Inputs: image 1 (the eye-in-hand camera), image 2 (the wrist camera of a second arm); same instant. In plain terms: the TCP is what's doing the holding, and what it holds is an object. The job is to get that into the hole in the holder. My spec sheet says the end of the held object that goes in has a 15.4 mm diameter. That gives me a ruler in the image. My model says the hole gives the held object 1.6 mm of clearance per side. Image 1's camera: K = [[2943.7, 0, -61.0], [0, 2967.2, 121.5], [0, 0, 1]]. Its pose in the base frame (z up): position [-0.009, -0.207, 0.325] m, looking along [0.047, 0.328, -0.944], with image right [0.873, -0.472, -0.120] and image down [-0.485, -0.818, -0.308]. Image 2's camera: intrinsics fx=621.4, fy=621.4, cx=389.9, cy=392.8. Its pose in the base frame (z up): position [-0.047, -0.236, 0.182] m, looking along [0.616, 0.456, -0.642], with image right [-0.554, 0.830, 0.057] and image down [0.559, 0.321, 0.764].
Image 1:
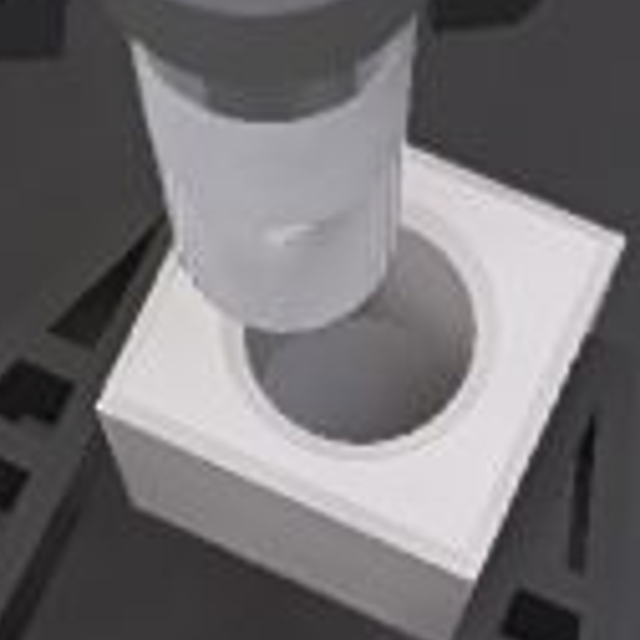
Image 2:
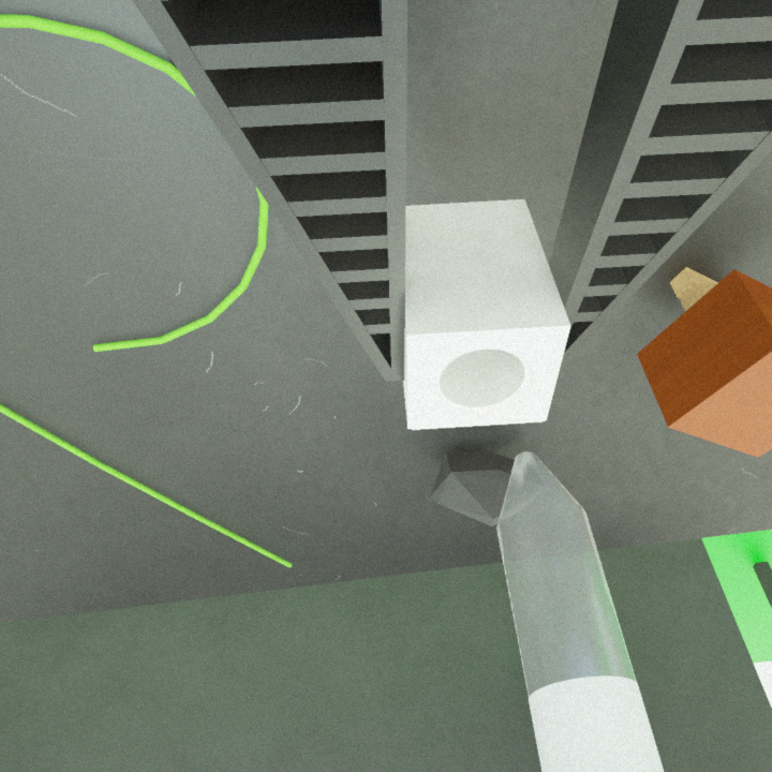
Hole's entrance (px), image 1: [359, 324]
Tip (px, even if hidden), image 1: [287, 270]
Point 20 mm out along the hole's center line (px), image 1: [360, 261]
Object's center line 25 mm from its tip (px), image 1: [281, 175]
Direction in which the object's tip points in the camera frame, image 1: [0.13, 0.29, 0.95]
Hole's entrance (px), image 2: [483, 385]
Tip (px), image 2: [525, 457]
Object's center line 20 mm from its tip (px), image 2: [549, 556]
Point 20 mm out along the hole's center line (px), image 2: [499, 462]
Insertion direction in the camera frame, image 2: [-0.06, -0.75, 0.66]
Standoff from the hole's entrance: 21 mm
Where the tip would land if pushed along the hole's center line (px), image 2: [505, 374]
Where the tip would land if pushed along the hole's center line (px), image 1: [292, 336]
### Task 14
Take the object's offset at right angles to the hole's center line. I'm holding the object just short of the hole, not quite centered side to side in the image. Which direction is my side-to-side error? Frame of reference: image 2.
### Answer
Rightward.
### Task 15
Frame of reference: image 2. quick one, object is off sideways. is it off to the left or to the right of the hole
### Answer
to the right
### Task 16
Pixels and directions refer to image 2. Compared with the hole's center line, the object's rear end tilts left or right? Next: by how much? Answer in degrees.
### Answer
0 deg
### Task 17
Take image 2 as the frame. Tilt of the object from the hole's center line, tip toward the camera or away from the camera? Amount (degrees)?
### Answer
0 deg
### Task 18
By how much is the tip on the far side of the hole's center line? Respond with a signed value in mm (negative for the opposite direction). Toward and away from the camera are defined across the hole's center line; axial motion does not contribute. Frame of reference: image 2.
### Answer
-2
